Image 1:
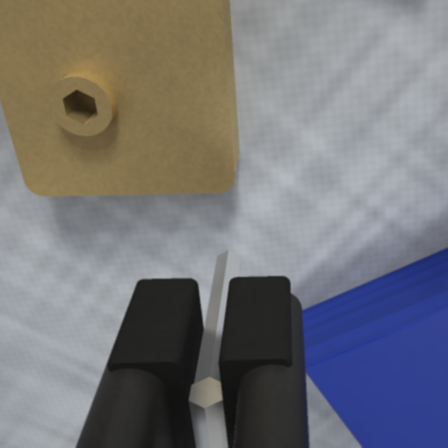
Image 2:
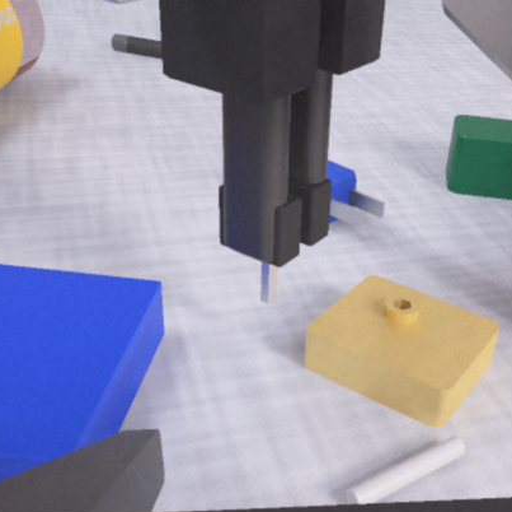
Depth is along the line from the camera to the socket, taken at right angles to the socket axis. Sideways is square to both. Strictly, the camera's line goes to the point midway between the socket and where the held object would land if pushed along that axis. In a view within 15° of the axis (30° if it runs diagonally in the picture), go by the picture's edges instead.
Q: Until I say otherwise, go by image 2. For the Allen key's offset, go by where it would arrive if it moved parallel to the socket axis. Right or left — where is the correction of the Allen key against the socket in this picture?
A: Right
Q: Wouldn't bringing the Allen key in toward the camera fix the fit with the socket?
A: No
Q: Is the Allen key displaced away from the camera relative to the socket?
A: No
